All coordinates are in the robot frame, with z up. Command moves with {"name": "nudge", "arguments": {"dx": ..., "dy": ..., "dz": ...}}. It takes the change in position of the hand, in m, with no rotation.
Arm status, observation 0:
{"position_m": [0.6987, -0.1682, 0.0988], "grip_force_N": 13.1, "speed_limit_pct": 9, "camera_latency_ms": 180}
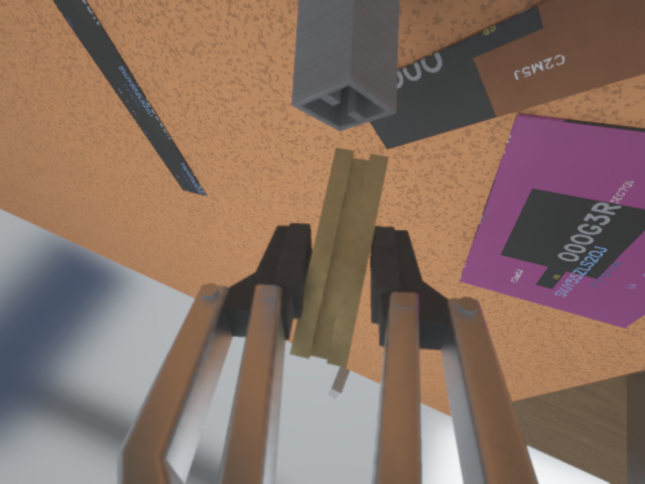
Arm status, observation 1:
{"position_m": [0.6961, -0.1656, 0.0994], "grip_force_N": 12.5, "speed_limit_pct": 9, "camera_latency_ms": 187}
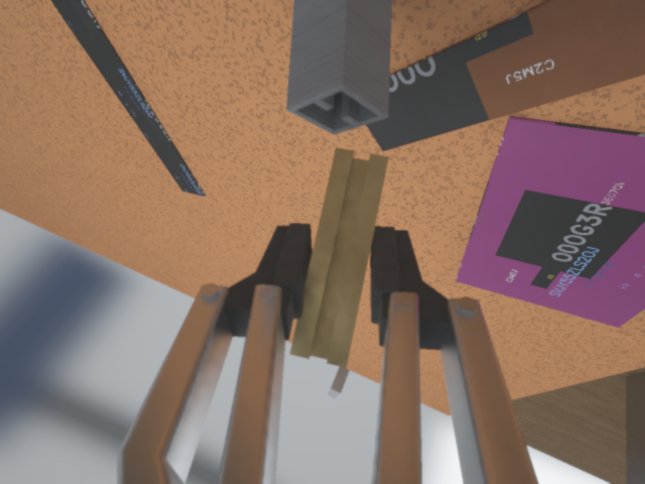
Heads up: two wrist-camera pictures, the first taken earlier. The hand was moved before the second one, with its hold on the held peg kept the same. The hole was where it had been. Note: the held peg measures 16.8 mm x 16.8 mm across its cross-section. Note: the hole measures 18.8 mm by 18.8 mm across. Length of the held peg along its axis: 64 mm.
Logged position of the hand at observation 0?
[0.6987, -0.1682, 0.0988]

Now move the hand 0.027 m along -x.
{"name": "nudge", "arguments": {"dx": -0.0270, "dy": 0.0000, "dz": 0.0000}}

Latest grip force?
12.5 N
